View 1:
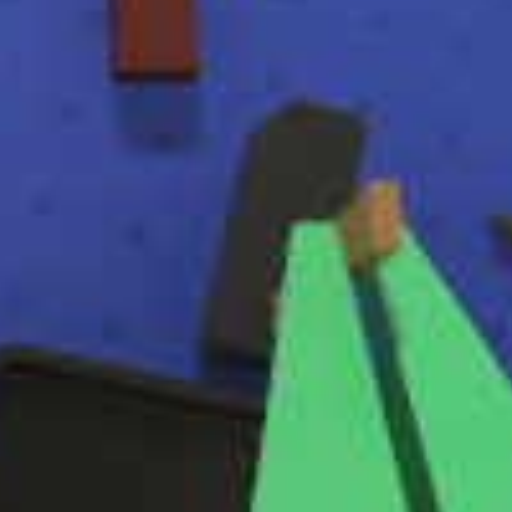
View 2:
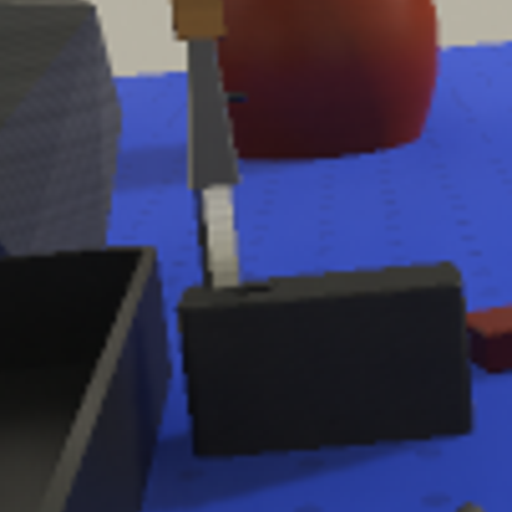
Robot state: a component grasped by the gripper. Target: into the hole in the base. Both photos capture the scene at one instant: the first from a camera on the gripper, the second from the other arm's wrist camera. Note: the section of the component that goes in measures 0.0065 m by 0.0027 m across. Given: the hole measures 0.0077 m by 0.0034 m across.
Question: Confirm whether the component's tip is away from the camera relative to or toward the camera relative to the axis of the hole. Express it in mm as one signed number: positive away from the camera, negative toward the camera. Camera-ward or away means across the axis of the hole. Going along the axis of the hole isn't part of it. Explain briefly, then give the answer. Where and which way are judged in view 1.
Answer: View 1: leading end at (282, 313), hole at (287, 288)
View 2: leading end at (225, 287), hole at (253, 289)
Let g be the gap along the axis, d the offset away from view 1's camera, and s the offset downward in view 1
s ≈ 3.5 mm
In view 1 it looks -2.2 mm out along the axis: 0.33 g + 0.94 d - 0.02 s = -2.2
In view 2 it looks 0.9 mm out along the axis: 0.97 g - 0.21 d - 0.12 s = 0.9
Solving: g = 0.8 mm, d = -2.5 mm
So: -2.5
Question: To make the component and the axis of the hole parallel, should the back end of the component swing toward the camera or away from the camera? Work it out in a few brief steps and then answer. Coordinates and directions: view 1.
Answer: If it were straight, the component would be seen about 19° from end-on
It's seen about 12° from end-on
Its back end leans 19 - 12 = 7° toward the camera, so its leading end points away from the camera
So: Away
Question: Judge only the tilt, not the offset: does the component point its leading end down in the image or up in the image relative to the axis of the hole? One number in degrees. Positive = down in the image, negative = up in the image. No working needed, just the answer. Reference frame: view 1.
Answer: 5
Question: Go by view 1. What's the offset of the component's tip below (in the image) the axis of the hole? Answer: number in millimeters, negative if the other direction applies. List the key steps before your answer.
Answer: Leading end at (282, 313), hole at (287, 288)
Gap along the axis ≈ 0.8 mm
Pushed straight in, it lands at (280, 313)
Its miss has a component of 21.1 px down in the image
Scale that way ≈ 6.01 px/mm
Offset = 21.1 / 6.01 = 3.5 mm
So: 3.5
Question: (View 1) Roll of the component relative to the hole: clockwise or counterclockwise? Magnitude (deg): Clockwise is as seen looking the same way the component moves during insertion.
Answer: Can't tell exactly from this view: somewhere between 8 degrees clockwise and 24 degrees counterclockwise. A closer look or another angle would help.
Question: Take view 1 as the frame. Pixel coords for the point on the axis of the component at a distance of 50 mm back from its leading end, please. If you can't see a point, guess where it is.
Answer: (339, 258)
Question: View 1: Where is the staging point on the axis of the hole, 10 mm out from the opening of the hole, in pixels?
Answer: (306, 281)
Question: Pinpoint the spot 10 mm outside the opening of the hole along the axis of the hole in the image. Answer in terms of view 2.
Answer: (246, 227)
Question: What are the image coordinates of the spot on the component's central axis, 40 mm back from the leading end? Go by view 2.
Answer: (198, 28)
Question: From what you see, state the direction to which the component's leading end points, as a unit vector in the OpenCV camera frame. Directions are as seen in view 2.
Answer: [0.09, 0.99, 0.08]
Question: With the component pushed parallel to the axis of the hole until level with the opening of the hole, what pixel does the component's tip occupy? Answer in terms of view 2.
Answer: (225, 292)
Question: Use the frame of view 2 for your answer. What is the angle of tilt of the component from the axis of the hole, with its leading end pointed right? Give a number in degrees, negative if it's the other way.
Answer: -1
